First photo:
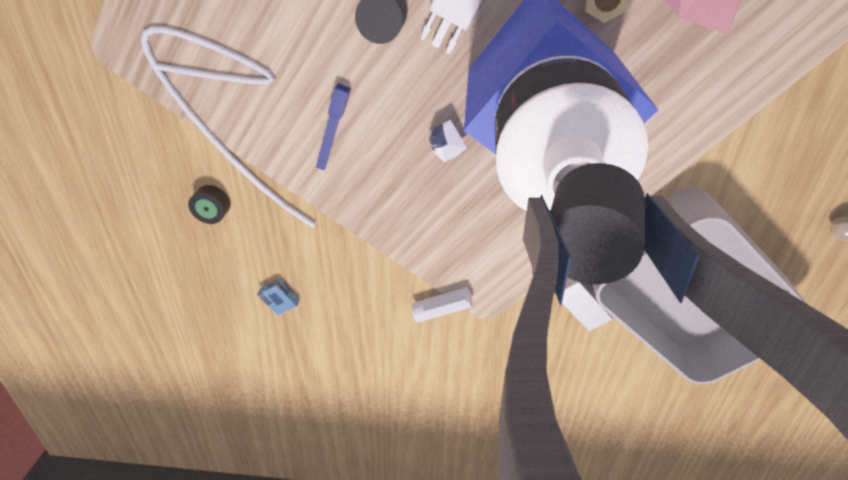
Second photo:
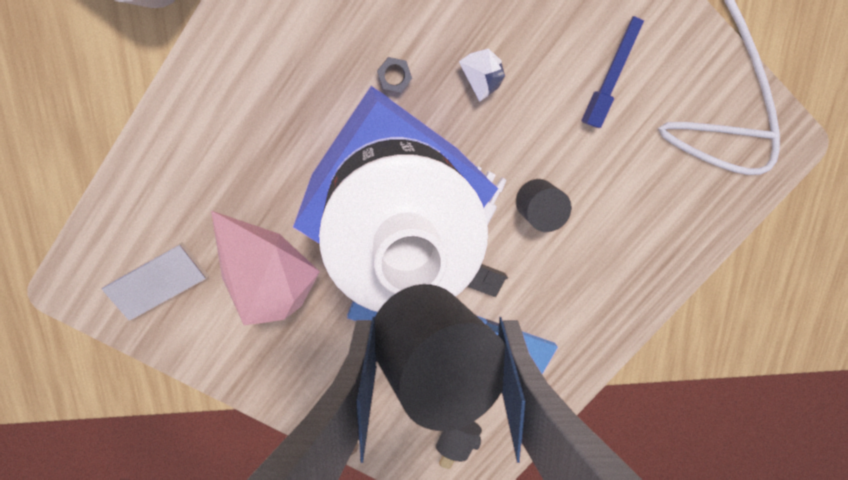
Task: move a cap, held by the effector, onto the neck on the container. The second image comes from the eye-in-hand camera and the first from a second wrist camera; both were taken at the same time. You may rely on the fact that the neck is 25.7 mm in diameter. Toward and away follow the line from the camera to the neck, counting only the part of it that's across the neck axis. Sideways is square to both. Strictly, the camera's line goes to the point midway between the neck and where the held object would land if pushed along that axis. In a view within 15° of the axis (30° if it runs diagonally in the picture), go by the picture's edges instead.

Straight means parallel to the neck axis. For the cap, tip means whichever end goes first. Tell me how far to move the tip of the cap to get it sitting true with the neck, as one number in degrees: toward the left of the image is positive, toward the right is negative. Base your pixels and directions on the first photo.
14°
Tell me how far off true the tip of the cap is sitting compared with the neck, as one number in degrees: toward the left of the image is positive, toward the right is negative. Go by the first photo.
-14°
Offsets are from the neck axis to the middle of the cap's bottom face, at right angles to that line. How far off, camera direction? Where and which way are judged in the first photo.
8 mm too close to the camera.
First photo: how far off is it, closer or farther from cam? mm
closer, 8 mm
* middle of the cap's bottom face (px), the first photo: (598, 200)
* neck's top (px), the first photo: (578, 184)
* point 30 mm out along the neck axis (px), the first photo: (590, 223)
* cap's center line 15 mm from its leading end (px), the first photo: (594, 224)
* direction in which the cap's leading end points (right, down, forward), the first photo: [0.33, -0.57, 0.75]
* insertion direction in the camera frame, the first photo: [0.09, -0.57, 0.82]
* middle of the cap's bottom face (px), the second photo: (418, 330)
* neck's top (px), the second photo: (411, 264)
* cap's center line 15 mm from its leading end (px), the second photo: (437, 354)
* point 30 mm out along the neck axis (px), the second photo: (421, 303)
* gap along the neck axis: 30 mm
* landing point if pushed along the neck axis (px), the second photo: (409, 288)
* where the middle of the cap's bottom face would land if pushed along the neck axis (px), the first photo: (584, 163)
